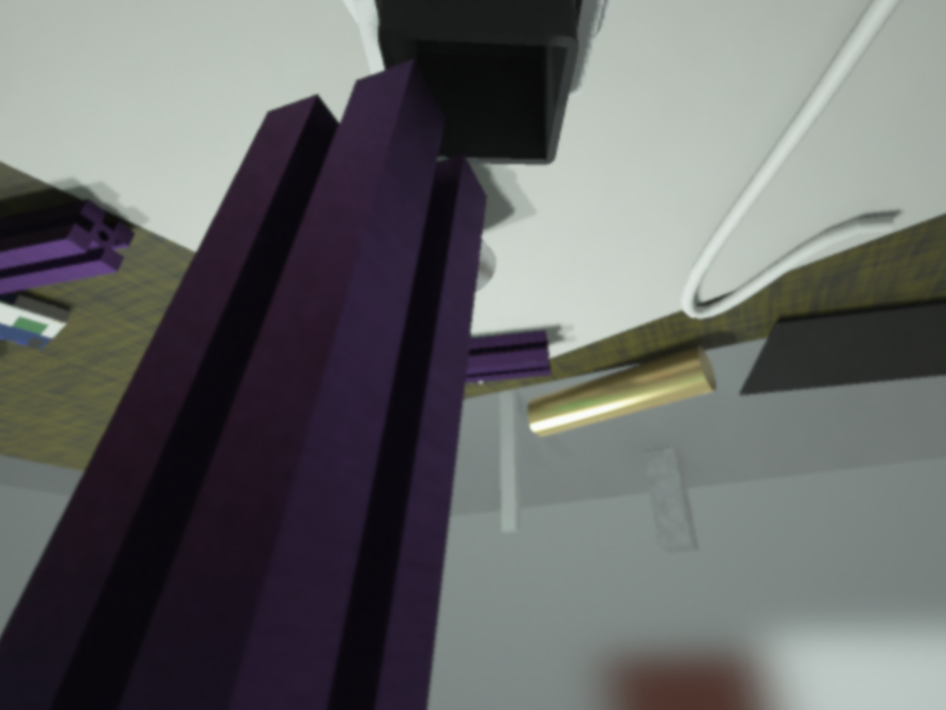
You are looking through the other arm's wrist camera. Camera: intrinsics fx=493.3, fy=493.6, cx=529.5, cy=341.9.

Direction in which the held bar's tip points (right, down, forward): [0.04, -0.85, 0.52]
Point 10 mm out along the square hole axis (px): [481, 172]
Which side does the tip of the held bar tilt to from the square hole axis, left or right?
Right
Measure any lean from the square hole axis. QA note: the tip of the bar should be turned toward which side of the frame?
Left
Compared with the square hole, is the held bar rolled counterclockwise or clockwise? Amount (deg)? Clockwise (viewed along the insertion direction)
24.1 degrees counterclockwise
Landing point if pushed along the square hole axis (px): [388, 111]
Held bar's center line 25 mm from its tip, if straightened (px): [375, 341]
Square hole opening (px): [480, 108]
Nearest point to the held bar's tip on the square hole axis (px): [480, 154]
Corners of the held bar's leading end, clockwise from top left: [267, 111], [413, 59], [487, 196], [366, 226]
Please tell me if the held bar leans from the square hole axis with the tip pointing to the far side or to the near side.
Far side
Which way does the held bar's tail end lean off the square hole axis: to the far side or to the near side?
Near side
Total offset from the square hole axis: 12.3 mm
